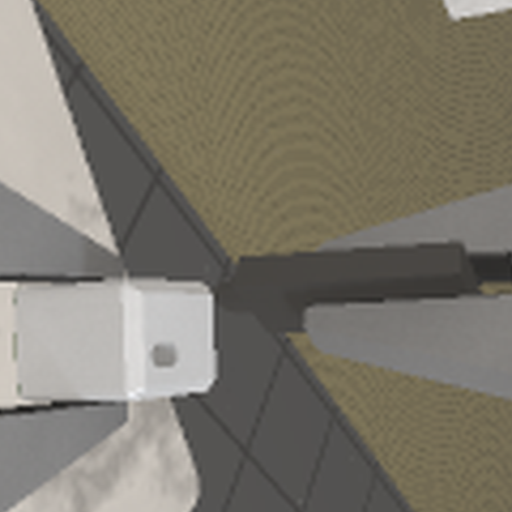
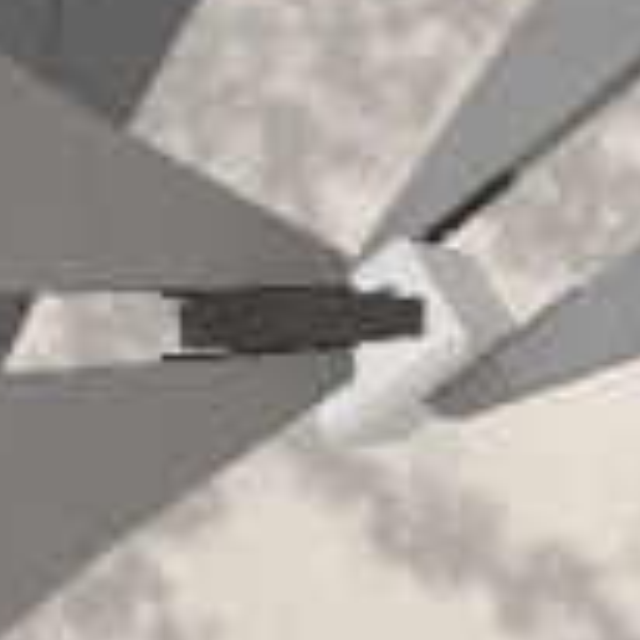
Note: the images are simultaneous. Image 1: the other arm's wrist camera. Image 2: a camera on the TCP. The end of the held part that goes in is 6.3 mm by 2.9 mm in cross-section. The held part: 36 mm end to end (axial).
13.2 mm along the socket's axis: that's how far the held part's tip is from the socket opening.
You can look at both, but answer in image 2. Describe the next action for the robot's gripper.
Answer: Twist the held part 30.0° anticlockwise, as seen from its back end. Move the held part 1.8 mm toward the top of the picture and 9.9 mm away from the viewer. Then slide it straight in.
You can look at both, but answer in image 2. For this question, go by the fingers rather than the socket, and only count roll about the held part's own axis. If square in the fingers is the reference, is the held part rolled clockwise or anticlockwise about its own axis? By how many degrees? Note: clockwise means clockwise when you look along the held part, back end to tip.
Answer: Unclear from this view: probably between 9.0° clockwise and 23.0° anticlockwise. A closer look or another angle would help.
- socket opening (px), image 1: (164, 355)
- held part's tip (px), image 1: (218, 298)
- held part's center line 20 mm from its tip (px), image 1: (355, 290)
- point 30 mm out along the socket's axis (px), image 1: (350, 349)
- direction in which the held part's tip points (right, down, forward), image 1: [-0.89, 0.03, 0.45]
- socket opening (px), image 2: (376, 305)
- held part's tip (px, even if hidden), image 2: (398, 322)
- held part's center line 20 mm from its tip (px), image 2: (311, 319)
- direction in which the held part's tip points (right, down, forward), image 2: [0.43, 0.02, 0.90]
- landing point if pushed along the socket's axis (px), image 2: (444, 325)
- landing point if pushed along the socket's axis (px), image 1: (139, 303)
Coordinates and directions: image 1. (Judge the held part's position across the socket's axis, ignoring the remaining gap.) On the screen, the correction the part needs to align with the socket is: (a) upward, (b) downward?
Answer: (b) downward
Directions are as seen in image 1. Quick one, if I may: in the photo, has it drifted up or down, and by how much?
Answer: Up, 7.9 mm
